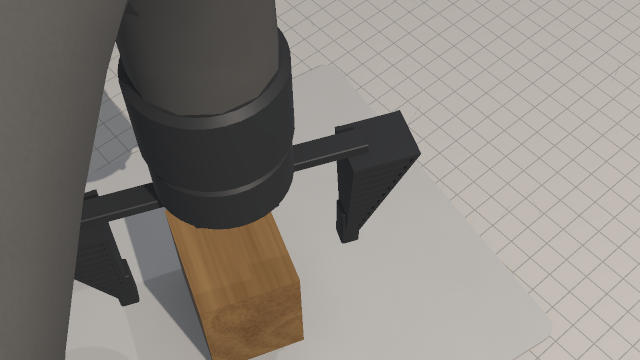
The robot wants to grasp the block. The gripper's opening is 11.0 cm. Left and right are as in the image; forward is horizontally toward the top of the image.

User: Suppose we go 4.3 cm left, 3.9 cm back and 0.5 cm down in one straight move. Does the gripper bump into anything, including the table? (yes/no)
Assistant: no
